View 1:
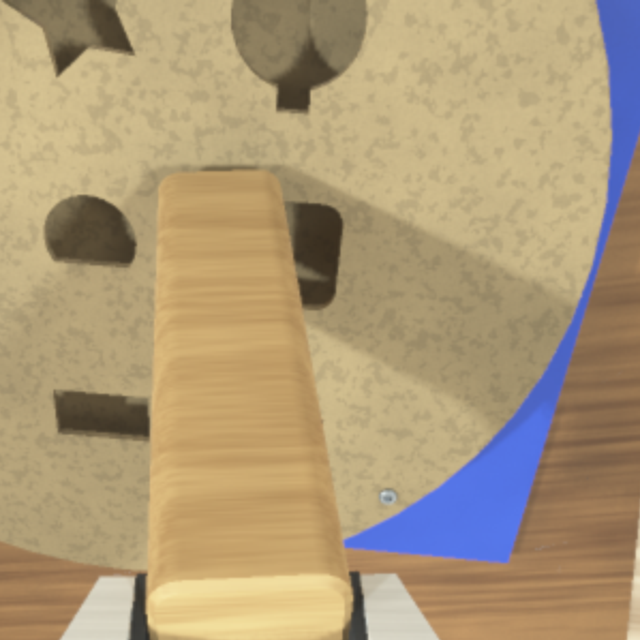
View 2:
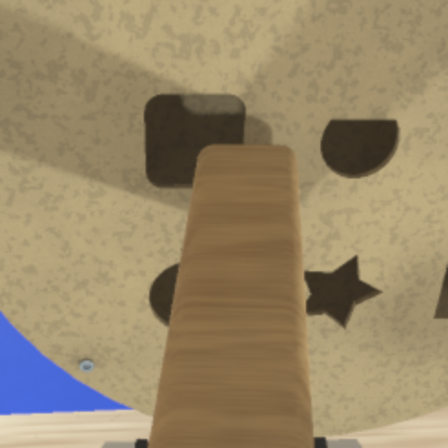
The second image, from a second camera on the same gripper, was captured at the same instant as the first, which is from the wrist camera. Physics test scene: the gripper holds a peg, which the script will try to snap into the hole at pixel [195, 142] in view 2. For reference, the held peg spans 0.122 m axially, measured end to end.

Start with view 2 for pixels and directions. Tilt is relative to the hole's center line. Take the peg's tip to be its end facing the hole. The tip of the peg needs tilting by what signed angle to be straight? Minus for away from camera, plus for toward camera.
+4°
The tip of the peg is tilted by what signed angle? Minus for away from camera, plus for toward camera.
-4°
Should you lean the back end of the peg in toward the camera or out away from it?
away
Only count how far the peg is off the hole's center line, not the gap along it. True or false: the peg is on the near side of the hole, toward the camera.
False
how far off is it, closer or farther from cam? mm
farther, 13 mm
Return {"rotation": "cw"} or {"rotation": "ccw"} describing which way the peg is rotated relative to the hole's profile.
{"rotation": "ccw"}
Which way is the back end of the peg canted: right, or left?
It's canted left.
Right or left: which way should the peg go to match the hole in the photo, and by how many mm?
Left, 12 mm
